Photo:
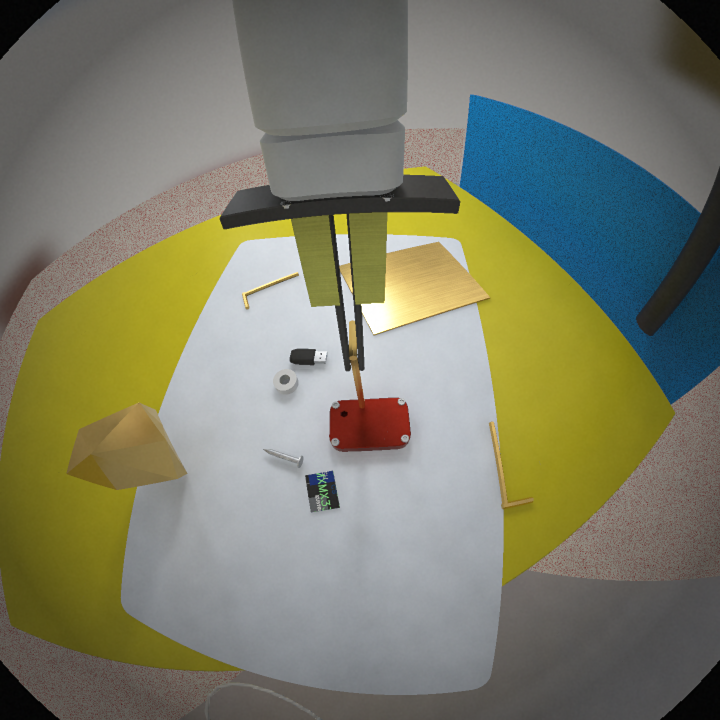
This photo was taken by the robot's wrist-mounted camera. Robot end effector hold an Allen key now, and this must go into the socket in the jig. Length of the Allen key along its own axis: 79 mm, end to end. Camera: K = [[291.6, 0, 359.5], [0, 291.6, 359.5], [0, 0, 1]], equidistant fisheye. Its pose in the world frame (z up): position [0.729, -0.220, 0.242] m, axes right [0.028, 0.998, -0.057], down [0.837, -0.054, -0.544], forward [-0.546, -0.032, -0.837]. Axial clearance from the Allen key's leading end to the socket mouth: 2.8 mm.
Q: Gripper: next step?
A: Move the Allen key 16.6 mm to the left and 2.6 mm nearer to the camera. Then push it straight in.
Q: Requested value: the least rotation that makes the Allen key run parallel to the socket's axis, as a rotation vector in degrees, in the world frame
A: [-1, 1, 0]
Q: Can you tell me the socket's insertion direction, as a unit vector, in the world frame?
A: [0.00, 0.00, -1.00]
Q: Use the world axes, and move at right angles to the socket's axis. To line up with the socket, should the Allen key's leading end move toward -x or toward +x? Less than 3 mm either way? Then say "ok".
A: +x
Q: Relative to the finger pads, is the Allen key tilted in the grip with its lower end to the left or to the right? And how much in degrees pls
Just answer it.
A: 3° right
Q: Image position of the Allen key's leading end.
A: [362, 405]
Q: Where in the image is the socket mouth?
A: [344, 413]
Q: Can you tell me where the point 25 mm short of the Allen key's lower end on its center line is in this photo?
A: [359, 392]
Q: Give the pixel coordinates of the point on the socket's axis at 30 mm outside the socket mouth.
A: [340, 398]
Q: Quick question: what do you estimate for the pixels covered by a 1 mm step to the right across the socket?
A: 1.2
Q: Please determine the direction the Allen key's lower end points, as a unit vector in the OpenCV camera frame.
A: [0.08, 0.56, 0.82]
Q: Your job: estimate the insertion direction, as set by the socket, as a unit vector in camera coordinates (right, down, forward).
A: [0.06, 0.54, 0.84]
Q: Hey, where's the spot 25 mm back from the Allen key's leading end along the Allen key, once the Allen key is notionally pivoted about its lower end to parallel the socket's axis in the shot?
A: [360, 393]
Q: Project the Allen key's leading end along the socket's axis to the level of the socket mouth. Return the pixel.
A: [362, 407]
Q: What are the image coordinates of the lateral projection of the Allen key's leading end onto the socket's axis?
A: [343, 412]
